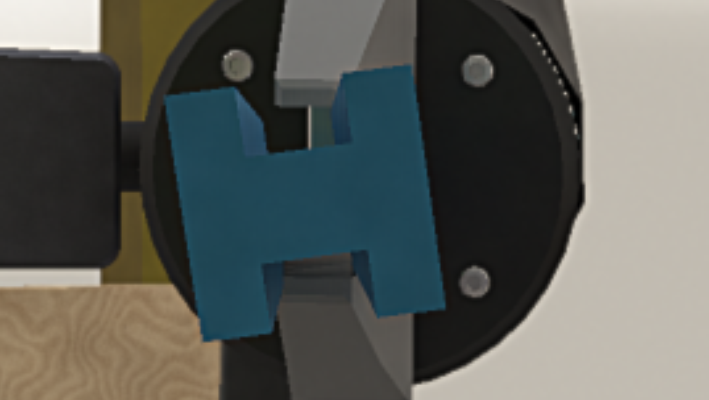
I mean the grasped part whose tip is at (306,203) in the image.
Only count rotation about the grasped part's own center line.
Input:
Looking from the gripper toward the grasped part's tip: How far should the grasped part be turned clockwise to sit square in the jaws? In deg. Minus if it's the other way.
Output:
-8
